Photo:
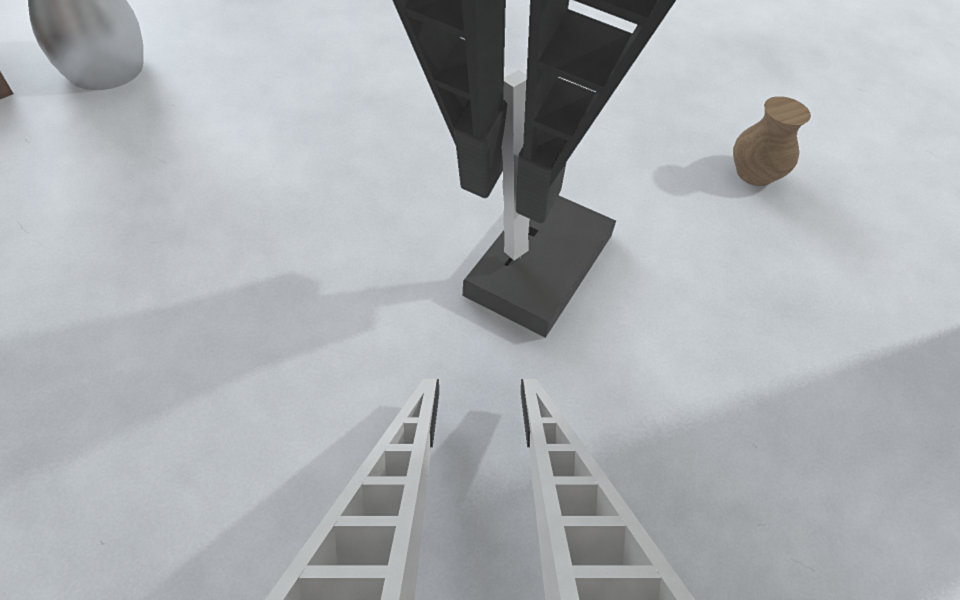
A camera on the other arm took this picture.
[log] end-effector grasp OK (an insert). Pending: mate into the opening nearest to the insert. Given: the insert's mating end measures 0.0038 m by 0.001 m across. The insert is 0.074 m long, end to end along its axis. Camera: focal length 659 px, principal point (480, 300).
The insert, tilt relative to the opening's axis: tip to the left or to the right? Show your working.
Tip at (516, 260)
50 mm back along its center line: (516, 148)
If it were straight, that would be at (533, 149)
The difference has a component of 17.6 px to the left
At about 3.41 px/mm, that's 17.6 / 3.41 = 5.2 mm
Its rear end leans asin(5.2 / 50) = 6° that way, so its tip points to the right
Answer: Right

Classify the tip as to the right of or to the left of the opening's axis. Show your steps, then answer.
Tip at (516, 260), opening at (508, 261)
Gap along the axis ≈ 0.8 mm
Pushed straight in, it lands at (516, 262)
Its miss has a component of 7.5 px to the right
Scale that way ≈ 2.82 px/mm
Offset = 7.5 / 2.82 = 2.7 mm
Answer: Right

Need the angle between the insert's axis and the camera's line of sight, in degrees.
41

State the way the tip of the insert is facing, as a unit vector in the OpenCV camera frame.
[0.04, 0.61, 0.79]

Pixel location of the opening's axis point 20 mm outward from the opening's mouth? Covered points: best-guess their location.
(514, 222)
